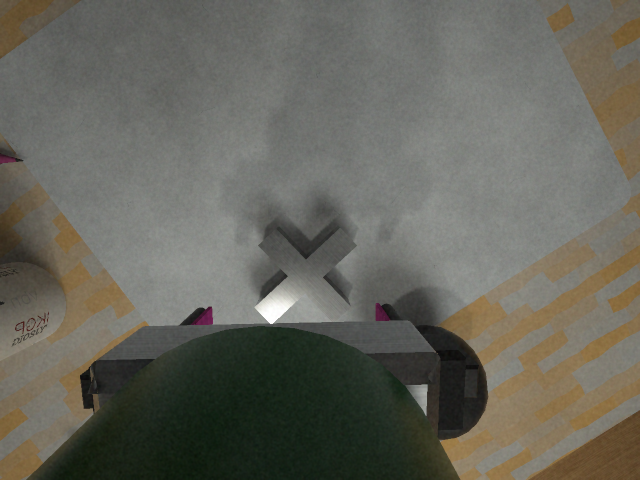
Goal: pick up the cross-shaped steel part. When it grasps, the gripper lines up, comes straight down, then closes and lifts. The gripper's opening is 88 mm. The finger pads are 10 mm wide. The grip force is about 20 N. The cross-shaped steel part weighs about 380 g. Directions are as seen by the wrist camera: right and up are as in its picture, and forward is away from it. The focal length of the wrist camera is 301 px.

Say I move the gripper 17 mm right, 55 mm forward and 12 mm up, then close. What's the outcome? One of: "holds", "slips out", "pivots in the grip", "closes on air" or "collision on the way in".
holds

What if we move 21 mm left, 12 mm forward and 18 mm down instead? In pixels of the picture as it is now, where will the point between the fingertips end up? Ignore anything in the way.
(260, 339)

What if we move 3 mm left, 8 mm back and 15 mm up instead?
(286, 287)
